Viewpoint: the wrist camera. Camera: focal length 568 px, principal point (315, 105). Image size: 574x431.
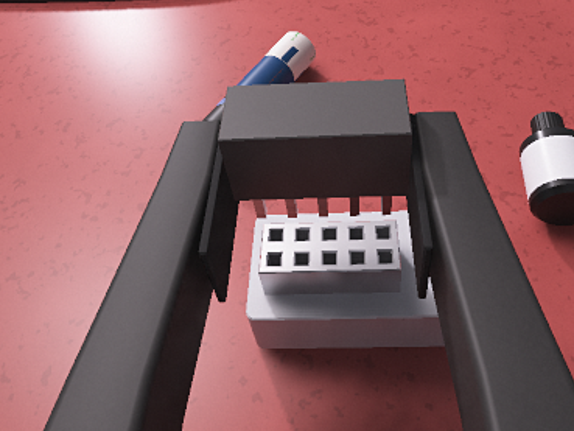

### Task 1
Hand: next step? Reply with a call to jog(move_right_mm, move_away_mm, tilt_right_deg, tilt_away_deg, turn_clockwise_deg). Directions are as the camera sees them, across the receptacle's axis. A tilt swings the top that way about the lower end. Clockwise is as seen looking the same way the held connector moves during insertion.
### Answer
jog(0.2, 0.5, 0, 0, 0)
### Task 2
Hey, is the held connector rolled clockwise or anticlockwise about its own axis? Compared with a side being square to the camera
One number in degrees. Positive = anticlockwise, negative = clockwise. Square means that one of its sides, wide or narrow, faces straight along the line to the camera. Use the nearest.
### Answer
-5.0
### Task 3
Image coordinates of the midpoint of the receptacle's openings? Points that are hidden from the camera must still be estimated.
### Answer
(329, 245)
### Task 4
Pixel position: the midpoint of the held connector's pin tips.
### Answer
(323, 200)
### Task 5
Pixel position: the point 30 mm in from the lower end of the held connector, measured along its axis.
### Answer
(316, 122)
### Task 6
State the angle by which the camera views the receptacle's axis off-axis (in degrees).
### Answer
30.9°
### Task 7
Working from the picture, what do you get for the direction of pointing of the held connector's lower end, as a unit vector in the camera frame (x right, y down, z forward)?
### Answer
[0.07, 0.70, 0.71]
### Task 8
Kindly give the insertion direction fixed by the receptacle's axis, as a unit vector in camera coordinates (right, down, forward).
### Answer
[0.07, 0.70, 0.71]
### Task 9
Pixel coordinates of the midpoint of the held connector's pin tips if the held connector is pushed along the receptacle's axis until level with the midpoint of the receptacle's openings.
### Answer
(328, 247)
